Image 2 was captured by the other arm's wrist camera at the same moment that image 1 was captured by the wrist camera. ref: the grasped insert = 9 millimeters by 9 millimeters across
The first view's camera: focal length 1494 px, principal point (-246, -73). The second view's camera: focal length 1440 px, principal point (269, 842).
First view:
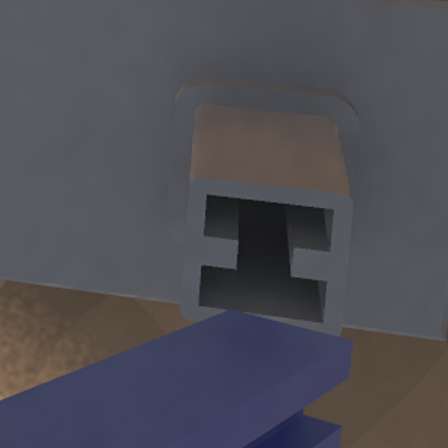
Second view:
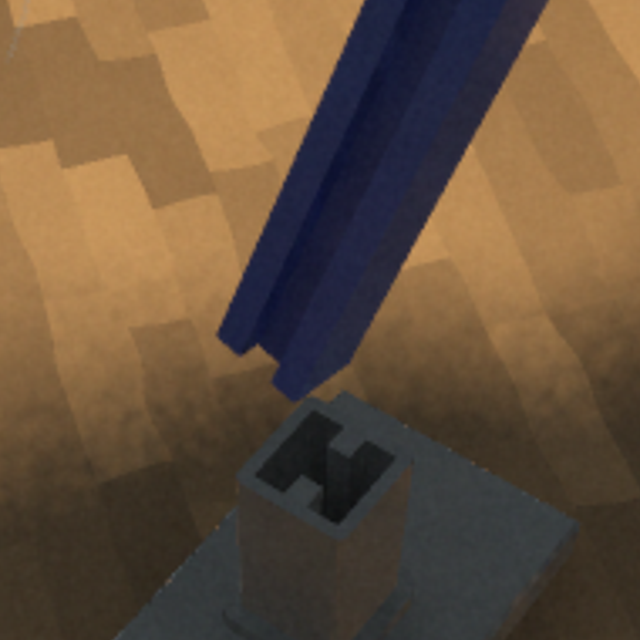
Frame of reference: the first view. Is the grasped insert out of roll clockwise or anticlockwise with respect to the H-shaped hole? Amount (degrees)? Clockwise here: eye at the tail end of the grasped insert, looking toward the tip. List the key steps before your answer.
Across its tip, its midline runs from (274, 445) to (290, 324)
Matched to the H-shaped hole, that would run from (275, 445) to (289, 324)
So it's rolled about 1° clockwise
Answer: 1° clockwise

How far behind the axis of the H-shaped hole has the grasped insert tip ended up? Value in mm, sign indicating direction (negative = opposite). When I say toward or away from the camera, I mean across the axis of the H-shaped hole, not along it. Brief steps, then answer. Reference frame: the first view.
The first view: tip at (282, 384), H-shaped hole at (264, 258)
The second view: tip at (283, 350), H-shaped hole at (325, 466)
Let g be the gap along the axis, d the offset away from the first view's camera, and s the offset to the right in the first view
s ≈ 0.7 mm
In the first view it looks 9.2 mm out along the axis: 0.37 g + 0.93 d - 0.01 s = 9.2
In the second view it looks 9.6 mm out along the axis: 0.63 g + 0.33 d - 0.7 s = 9.6
Solving: g = 13.7 mm, d = 4.5 mm
Answer: 4.5

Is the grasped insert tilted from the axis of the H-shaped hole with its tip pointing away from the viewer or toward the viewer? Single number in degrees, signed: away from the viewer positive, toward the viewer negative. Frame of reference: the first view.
16

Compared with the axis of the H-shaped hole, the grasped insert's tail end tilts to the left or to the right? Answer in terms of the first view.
Left

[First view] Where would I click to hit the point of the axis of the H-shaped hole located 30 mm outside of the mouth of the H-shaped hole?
(274, 437)

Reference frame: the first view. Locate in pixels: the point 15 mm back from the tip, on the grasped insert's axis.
(218, 422)

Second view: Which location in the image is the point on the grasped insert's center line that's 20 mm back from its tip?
(381, 152)

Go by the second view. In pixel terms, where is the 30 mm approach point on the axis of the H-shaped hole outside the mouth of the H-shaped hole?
(339, 212)

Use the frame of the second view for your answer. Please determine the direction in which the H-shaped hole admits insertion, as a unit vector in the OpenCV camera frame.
[0.00, 0.41, 0.91]

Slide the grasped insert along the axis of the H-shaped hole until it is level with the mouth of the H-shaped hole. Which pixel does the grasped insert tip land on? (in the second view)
(282, 454)

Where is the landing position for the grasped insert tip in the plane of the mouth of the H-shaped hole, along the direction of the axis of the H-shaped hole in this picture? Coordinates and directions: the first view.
(277, 307)

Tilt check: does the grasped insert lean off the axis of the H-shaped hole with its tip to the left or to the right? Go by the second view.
Left

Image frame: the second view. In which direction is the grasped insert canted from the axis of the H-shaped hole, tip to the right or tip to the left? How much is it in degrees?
21° left

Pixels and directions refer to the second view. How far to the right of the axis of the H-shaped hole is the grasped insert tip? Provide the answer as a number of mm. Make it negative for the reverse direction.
-4.2
